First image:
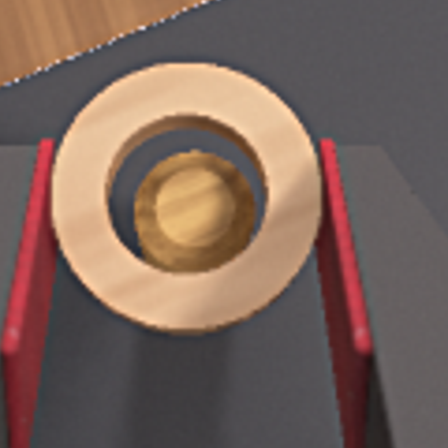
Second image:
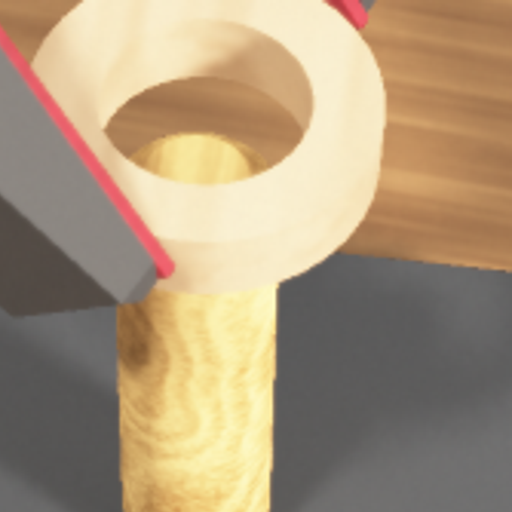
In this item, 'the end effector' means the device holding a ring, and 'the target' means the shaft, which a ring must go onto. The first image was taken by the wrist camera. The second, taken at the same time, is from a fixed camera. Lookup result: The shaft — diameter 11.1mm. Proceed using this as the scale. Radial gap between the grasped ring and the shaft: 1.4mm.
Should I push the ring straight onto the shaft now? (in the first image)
Yes. It's lined up and straight, so slide it straight on.
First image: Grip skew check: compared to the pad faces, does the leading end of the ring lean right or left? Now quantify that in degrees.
right, 0.4°
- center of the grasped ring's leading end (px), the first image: [186, 204]
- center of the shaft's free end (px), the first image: [195, 208]
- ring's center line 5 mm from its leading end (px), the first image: [186, 194]
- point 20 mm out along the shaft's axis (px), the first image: [196, 167]
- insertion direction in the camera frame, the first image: [0.00, 0.17, 0.99]
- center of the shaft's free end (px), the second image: [195, 176]
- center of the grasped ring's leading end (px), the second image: [203, 157]
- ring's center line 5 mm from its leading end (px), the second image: [204, 105]
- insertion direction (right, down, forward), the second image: [0.02, 0.51, 0.86]
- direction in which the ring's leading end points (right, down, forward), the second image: [0.00, 0.51, 0.86]
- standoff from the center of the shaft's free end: 1.2 mm
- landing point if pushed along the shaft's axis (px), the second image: [203, 169]
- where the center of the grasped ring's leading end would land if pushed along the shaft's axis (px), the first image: [186, 206]
